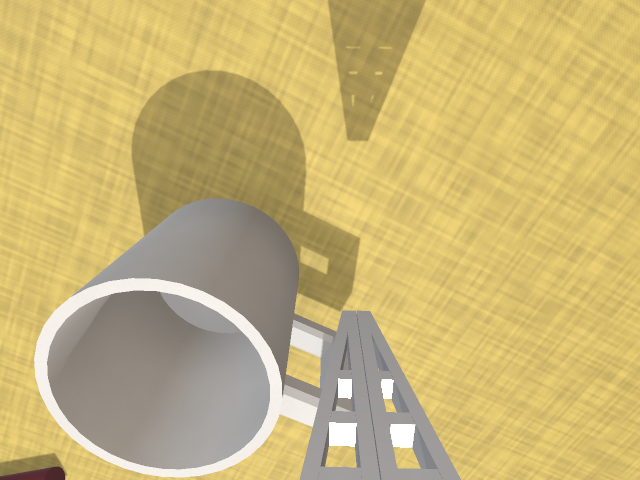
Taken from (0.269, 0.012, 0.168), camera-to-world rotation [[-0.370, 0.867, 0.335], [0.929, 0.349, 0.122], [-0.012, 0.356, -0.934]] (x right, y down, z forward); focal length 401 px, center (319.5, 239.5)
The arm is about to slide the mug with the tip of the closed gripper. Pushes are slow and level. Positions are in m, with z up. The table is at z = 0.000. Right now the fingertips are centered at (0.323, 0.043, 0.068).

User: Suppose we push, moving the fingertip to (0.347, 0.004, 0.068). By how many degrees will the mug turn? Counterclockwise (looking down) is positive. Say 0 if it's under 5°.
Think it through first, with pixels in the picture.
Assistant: The push goes from (355, 317) to (202, 338).
In the picture, it goes mostly left.
The center of mass is at (219, 314). Projected to the push's height, it's at (191, 374).
The push's line passes above the center of mass.
Pushing left, above the center of mass, turns it counterclockwise.
Answer: 19

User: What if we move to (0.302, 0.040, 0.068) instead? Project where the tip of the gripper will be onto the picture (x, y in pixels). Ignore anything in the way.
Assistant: (375, 251)

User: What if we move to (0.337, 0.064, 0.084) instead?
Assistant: (410, 415)

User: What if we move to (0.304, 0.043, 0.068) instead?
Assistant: (383, 262)

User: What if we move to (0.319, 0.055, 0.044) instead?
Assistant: (386, 281)
